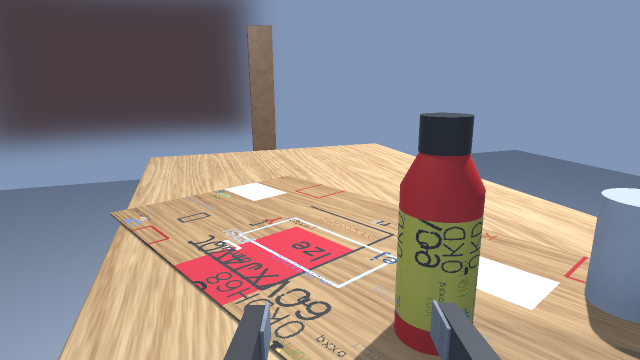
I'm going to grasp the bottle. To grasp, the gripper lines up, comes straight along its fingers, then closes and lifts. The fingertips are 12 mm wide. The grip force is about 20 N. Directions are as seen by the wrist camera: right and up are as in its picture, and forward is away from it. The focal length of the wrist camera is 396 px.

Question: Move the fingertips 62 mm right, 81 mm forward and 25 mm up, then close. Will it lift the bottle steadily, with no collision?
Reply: No.
